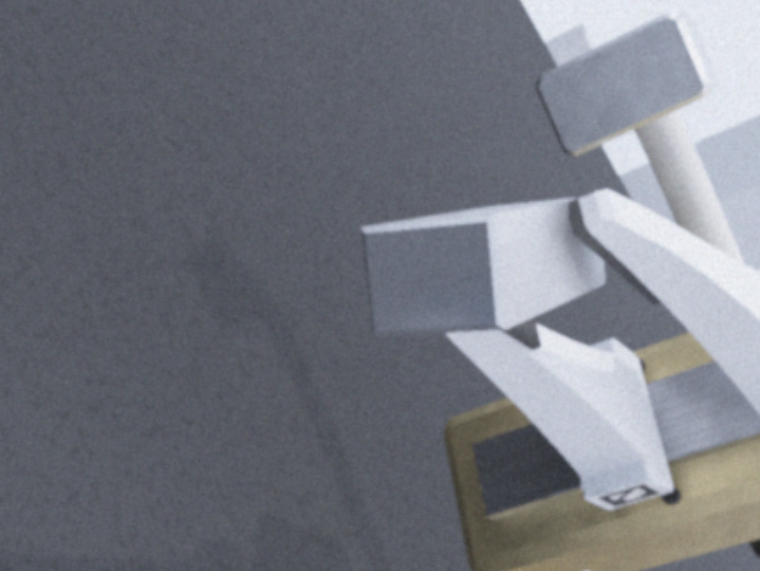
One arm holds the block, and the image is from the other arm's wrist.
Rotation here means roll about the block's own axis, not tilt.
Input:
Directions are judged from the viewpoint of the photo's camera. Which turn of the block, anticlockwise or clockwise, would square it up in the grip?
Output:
anticlockwise
